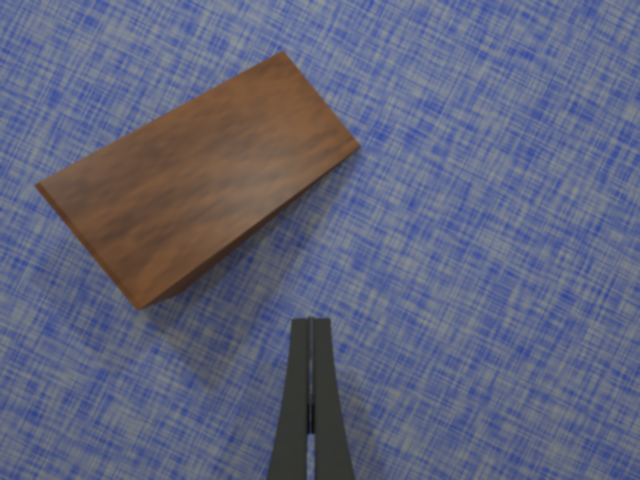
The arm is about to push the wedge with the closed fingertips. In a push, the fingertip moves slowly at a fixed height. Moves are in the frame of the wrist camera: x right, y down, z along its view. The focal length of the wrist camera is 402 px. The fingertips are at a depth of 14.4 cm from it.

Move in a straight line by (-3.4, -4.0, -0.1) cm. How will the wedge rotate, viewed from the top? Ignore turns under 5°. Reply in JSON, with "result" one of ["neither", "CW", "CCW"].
{"result": "neither"}
